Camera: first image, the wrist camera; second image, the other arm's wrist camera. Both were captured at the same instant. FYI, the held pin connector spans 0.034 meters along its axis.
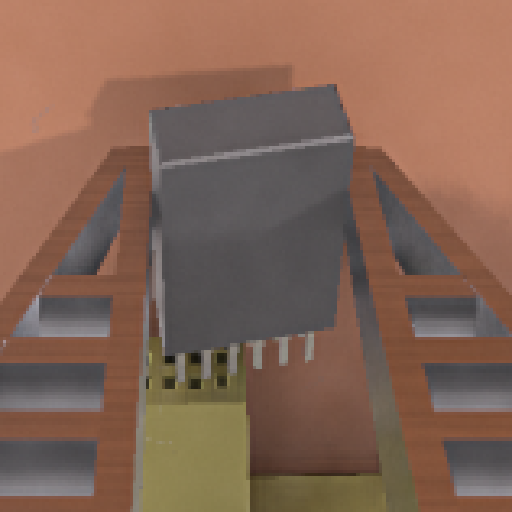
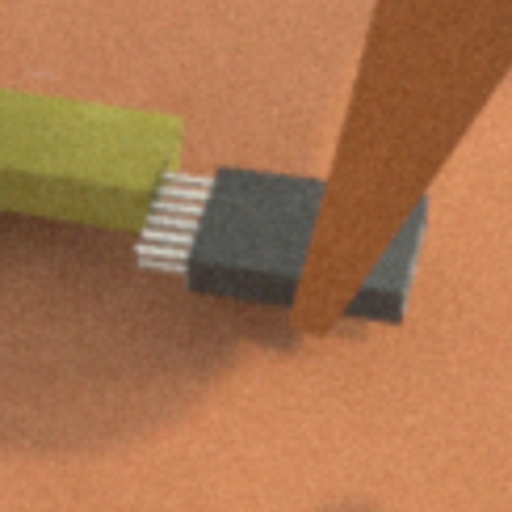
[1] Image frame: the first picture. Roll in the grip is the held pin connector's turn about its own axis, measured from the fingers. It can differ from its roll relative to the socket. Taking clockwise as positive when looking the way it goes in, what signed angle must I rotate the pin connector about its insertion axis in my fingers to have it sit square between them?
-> 10°
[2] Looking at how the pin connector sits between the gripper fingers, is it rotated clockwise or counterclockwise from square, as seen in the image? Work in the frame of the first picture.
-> Counterclockwise
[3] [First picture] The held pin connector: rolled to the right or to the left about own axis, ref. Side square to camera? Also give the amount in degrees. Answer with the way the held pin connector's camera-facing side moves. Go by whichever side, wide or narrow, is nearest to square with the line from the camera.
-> Right, 14°
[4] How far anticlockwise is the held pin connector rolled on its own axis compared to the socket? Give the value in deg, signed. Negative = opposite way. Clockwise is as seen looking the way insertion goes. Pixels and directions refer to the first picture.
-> 10
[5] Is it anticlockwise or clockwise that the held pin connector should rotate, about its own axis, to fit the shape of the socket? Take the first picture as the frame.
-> Clockwise
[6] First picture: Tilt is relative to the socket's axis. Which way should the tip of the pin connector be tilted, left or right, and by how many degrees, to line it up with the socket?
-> Right, 2 degrees
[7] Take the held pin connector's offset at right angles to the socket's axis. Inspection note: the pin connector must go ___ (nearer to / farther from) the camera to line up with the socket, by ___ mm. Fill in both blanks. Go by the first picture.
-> Nearer to, 1 mm
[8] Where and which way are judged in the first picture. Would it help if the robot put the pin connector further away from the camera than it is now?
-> No
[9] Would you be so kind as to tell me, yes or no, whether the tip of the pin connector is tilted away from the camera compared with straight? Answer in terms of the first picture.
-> Yes
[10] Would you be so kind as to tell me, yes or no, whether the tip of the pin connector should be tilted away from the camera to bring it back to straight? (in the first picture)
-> No
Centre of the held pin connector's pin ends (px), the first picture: [242, 355]
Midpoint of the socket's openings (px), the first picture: [157, 370]
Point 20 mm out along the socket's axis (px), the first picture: [145, 233]
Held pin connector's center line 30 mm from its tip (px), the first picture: [249, 154]
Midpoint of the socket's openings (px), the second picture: [165, 174]
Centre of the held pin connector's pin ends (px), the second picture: [151, 220]
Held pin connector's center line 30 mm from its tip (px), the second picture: [382, 254]
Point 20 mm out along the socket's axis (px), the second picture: [314, 199]
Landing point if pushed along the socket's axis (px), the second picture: [148, 219]
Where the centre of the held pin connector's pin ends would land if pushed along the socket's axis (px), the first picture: [242, 358]
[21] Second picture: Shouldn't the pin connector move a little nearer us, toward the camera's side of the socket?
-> No
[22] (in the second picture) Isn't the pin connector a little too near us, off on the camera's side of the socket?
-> Yes
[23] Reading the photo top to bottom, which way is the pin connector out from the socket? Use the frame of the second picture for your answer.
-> Toward the bottom
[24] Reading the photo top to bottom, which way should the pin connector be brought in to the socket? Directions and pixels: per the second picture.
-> Toward the top
